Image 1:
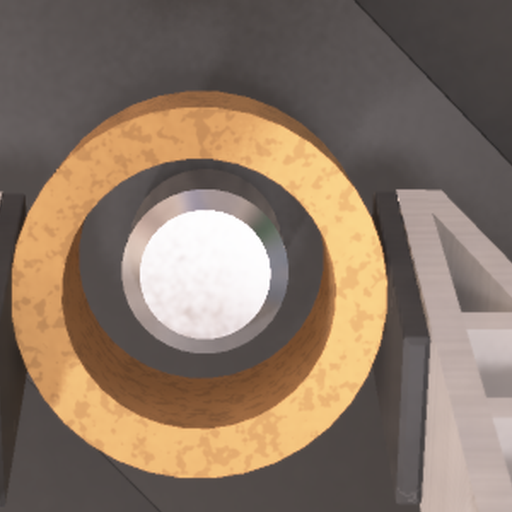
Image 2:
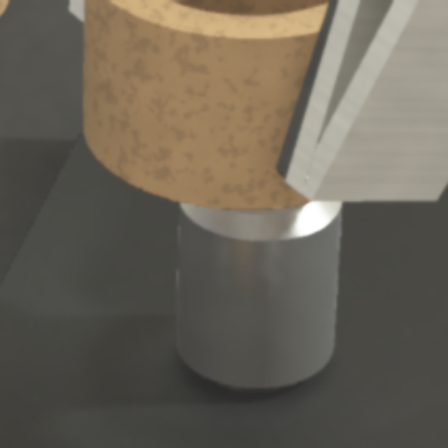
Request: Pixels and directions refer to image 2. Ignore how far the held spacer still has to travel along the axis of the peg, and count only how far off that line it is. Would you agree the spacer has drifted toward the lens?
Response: Yes

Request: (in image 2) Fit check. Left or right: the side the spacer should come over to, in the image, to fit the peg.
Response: Right

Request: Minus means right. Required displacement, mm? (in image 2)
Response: -2.4 mm
